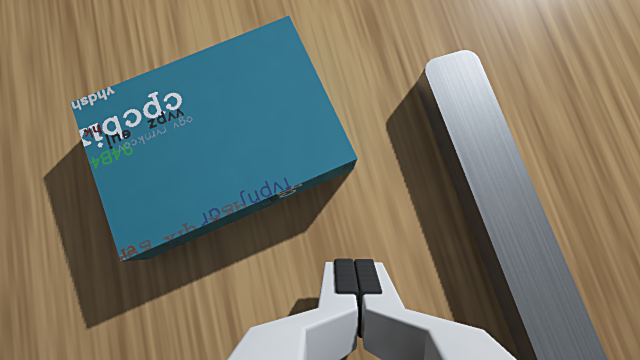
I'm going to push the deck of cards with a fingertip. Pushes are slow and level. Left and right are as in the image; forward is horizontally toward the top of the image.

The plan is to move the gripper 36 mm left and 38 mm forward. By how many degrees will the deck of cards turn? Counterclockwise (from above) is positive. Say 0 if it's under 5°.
0
